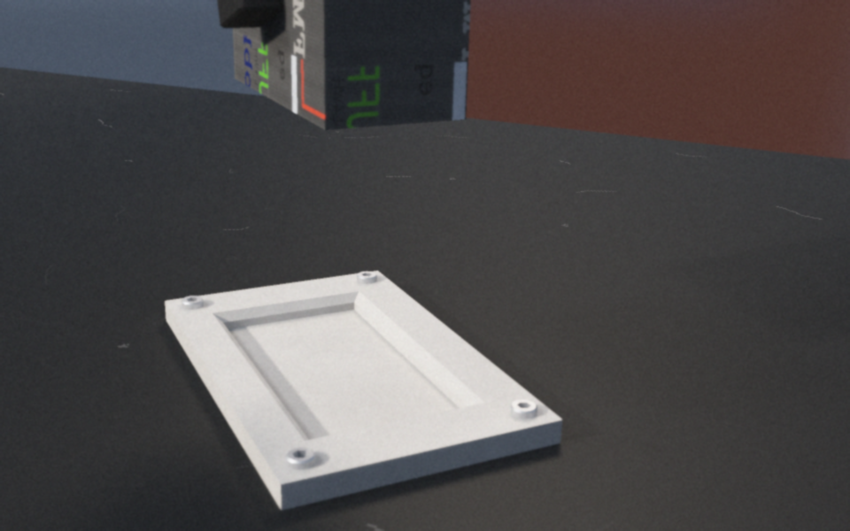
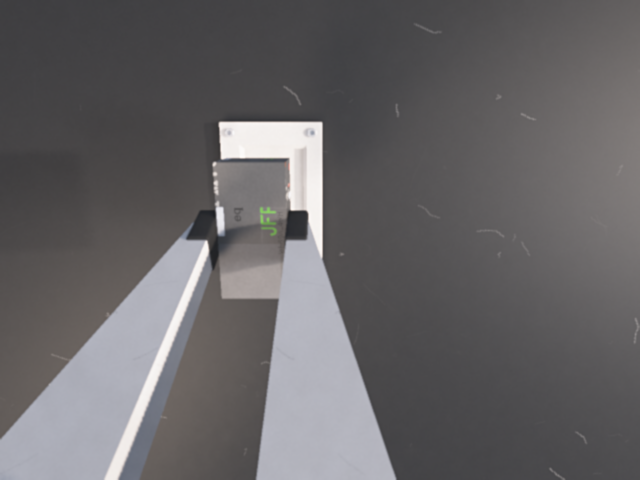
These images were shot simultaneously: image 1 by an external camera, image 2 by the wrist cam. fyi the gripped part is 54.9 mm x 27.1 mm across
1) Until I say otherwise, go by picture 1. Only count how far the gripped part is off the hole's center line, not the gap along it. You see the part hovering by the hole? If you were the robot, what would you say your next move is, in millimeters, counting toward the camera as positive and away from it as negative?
-3 mm
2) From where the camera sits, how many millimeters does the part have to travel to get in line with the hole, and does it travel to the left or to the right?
1 mm, to the left
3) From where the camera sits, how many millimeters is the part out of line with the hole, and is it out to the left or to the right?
1 mm, to the right
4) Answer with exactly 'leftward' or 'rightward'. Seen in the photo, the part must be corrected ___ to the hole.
leftward
